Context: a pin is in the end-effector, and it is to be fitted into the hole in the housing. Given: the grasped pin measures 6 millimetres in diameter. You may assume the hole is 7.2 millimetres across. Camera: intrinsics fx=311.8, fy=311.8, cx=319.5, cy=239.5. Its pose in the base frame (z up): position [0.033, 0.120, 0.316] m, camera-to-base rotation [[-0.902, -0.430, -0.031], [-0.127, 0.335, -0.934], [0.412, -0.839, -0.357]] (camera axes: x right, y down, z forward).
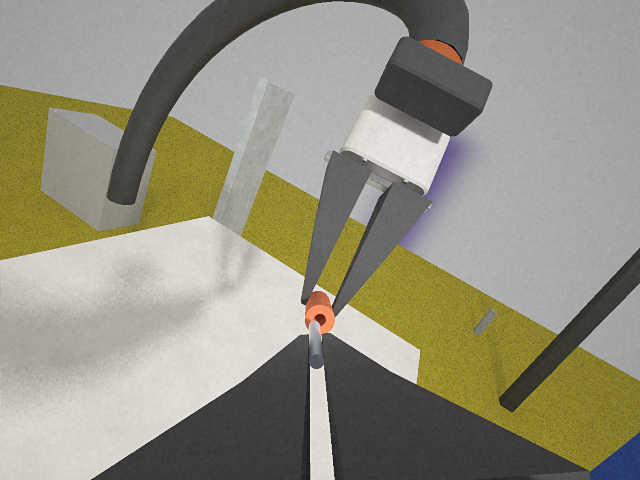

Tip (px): (314, 326)
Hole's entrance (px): (319, 320)
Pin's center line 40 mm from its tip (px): (316, 352)
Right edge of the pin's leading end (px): (319, 325)
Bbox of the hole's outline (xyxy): [313, 314, 325, 326]
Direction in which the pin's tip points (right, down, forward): [-0.04, -0.01, 1.00]
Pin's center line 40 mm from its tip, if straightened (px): (315, 352)
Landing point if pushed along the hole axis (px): (314, 321)
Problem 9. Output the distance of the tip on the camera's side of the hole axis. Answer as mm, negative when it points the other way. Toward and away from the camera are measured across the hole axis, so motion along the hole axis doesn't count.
-0.5
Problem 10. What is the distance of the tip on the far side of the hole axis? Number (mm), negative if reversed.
0.5
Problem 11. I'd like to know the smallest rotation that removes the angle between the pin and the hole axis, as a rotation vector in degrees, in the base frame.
[0, 0, 0]
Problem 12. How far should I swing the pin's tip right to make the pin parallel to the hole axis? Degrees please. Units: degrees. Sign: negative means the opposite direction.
0
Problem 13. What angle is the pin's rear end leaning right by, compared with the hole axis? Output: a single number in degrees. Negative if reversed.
0
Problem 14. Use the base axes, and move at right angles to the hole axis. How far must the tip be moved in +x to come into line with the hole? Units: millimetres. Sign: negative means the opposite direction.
-2.7
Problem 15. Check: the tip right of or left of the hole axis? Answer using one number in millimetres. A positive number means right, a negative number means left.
-3.4
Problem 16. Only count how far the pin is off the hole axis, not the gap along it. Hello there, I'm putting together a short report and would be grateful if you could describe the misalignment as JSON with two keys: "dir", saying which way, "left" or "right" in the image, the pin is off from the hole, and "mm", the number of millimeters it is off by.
{"dir": "left", "mm": 3.4}
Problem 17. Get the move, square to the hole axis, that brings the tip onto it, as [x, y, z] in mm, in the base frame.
[-2.7, -0.8, 2.0]
